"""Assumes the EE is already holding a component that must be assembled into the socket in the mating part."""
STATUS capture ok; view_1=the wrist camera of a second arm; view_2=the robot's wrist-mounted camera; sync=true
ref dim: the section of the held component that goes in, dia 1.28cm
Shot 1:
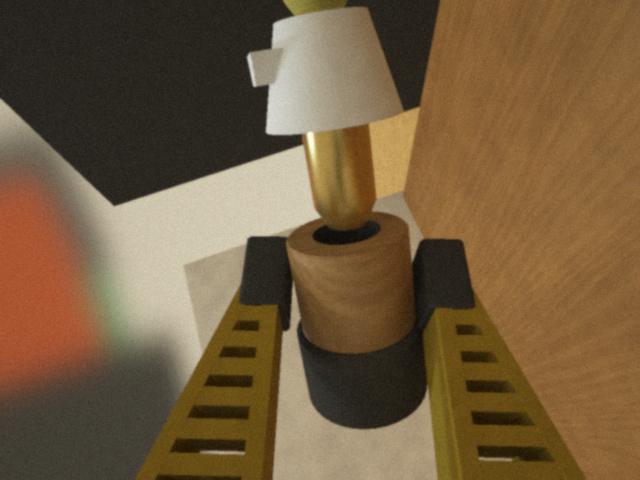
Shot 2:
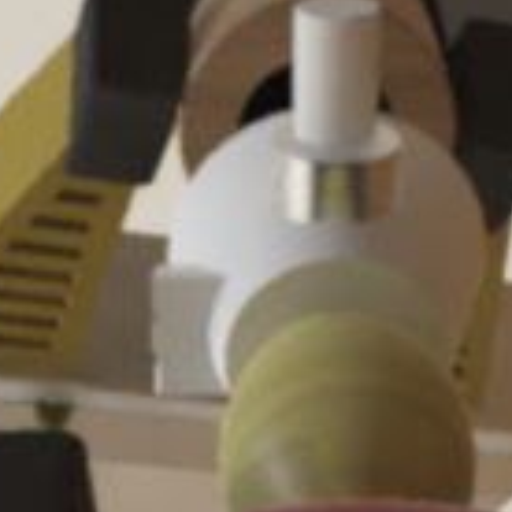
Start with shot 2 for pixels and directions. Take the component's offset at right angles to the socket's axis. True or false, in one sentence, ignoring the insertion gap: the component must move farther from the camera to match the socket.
False, it must not move farther from the camera.
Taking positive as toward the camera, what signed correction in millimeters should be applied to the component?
+1.9 mm
